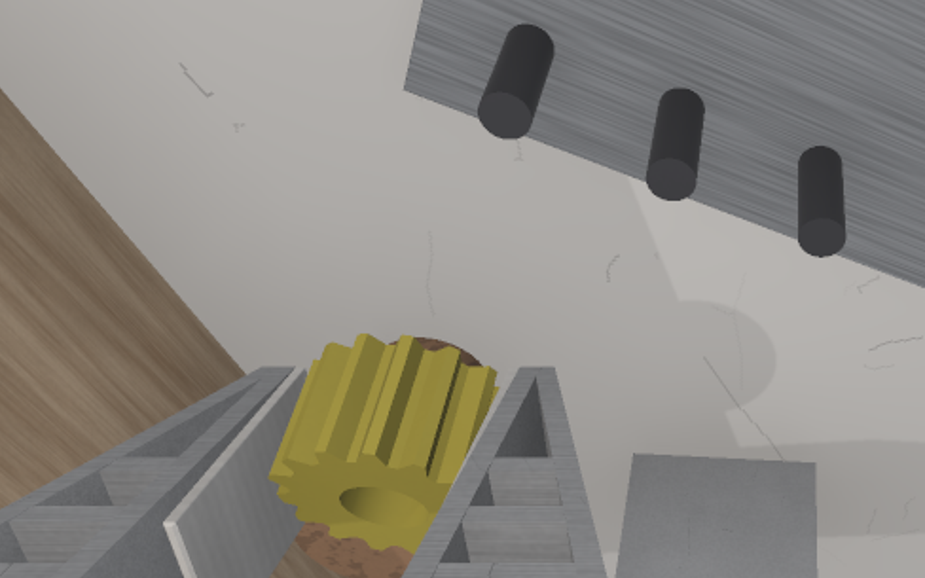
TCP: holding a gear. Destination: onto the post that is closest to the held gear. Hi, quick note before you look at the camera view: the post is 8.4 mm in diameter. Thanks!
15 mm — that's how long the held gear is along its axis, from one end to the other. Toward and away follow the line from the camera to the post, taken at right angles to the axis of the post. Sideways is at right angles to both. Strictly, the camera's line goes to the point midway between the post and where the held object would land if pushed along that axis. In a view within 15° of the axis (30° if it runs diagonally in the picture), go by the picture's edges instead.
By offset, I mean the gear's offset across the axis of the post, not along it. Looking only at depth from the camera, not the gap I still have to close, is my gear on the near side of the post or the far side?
It's on the far side.
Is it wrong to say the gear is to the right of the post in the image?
No
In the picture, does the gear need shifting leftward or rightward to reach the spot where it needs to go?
It needs shifting leftward.
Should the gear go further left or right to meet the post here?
left
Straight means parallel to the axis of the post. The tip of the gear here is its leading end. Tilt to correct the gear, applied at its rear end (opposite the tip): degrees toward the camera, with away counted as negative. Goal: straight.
10.9°
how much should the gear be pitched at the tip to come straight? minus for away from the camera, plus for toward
-10.9°
